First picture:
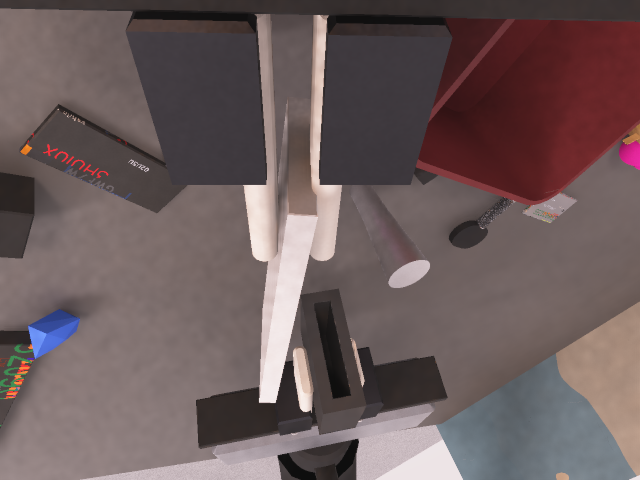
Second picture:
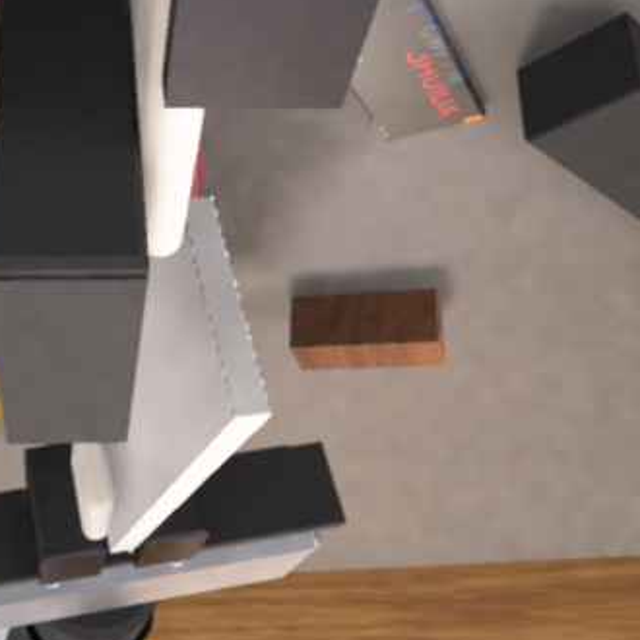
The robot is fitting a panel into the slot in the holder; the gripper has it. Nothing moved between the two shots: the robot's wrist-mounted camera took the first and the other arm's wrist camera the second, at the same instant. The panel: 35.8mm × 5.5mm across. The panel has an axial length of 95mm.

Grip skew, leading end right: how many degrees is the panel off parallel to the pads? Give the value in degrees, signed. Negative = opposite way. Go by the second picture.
7
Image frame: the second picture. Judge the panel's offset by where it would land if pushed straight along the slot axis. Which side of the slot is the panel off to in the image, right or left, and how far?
Right, 22.7 mm
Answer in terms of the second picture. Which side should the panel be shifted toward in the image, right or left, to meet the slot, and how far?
Left, 22.7 mm
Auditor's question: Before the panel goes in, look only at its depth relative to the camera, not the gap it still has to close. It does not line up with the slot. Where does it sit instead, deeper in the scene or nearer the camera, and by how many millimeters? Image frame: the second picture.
Deeper in the scene, 4.4 mm
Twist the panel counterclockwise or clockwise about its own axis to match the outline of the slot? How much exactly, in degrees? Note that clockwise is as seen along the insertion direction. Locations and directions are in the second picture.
counterclockwise, 9°
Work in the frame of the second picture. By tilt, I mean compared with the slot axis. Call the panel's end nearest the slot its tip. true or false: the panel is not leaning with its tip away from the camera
true
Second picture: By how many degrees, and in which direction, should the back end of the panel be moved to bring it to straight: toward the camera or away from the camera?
4°, toward the camera
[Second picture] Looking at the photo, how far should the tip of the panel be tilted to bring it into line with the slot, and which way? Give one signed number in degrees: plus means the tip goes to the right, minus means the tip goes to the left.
-9°
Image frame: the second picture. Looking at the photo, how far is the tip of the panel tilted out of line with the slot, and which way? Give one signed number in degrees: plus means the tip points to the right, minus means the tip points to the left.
9°
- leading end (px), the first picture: (268, 353)
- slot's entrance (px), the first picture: (331, 346)
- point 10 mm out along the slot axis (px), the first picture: (332, 337)
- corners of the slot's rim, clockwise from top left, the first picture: (313, 303), (329, 300), (351, 395), (333, 398)
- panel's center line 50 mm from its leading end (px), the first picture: (281, 274)
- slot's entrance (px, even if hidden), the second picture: (66, 291)
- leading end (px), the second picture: (222, 299)
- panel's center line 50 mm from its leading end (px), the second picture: (148, 410)
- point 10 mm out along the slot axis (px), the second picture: (66, 326)
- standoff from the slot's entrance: 3.6 mm
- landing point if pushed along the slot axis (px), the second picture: (226, 286)
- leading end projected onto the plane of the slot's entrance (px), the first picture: (269, 356)
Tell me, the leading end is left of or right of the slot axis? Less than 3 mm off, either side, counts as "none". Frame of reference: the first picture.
left
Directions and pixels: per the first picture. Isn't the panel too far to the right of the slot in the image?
No
